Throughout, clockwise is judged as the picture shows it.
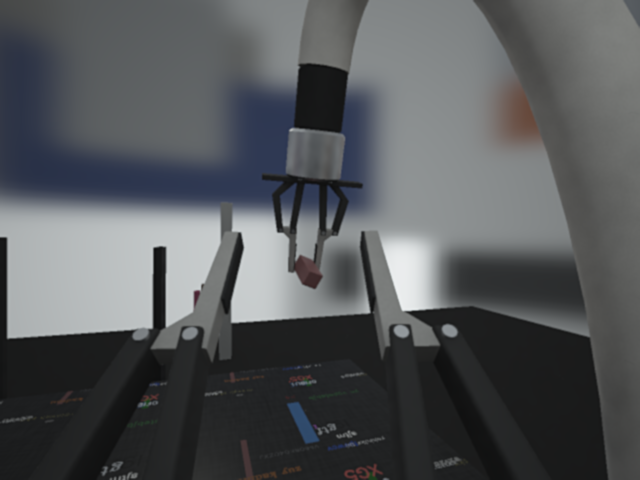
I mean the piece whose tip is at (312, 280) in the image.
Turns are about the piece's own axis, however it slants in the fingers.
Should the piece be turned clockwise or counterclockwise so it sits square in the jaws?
Counterclockwise
